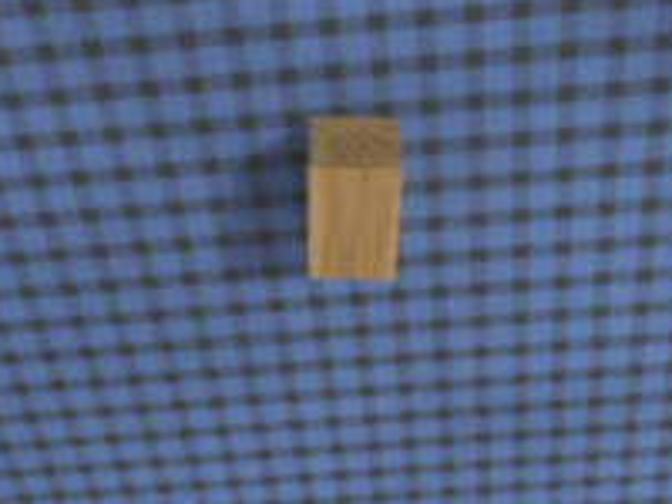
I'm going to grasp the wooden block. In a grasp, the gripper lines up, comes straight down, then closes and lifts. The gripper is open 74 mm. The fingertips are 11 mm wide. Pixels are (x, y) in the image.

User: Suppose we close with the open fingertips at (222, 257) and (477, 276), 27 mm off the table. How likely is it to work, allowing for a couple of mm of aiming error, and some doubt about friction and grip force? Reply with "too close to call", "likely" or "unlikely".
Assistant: too close to call
